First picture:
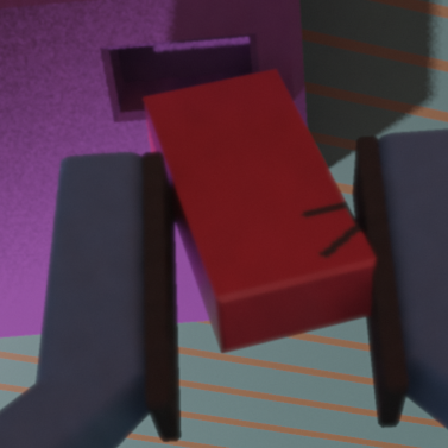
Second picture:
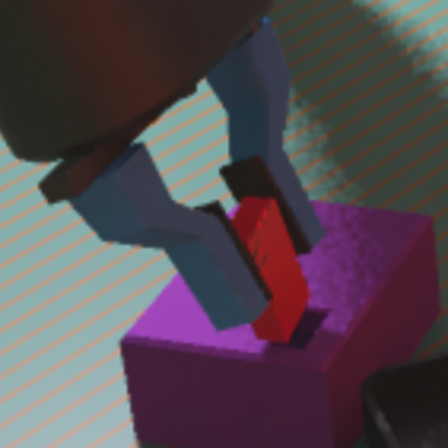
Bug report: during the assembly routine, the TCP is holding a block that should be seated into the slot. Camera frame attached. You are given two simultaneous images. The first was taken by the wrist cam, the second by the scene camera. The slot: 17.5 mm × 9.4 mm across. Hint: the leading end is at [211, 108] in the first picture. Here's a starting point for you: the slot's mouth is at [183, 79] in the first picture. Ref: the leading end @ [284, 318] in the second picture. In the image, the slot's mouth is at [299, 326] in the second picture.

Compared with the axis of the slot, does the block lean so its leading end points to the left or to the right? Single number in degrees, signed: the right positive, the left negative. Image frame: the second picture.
+11

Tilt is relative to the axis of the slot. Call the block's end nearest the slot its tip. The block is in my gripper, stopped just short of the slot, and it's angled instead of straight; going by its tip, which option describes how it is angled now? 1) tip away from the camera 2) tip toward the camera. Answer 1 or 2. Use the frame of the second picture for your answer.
1

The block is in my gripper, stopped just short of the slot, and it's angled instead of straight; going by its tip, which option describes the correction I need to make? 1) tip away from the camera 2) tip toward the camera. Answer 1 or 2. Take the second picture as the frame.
2

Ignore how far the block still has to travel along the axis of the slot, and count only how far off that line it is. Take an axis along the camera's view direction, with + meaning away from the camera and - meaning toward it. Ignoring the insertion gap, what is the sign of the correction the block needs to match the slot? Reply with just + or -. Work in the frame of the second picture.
+

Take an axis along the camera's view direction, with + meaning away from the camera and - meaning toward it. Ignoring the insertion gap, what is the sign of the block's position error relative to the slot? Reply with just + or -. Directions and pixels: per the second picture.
-
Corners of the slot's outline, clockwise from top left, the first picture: [108, 53], [249, 40], [255, 104], [119, 116]
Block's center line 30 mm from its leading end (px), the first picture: [283, 274]
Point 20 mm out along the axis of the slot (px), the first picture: [180, 173]
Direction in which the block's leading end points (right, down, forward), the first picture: [-0.27, -0.65, 0.71]
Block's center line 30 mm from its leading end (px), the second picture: [251, 234]
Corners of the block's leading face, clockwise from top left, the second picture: [283, 295], [309, 298], [286, 342], [259, 339]
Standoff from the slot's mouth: 4.3 mm
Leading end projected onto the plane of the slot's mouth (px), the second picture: [286, 332]
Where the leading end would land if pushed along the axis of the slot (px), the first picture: [211, 90]
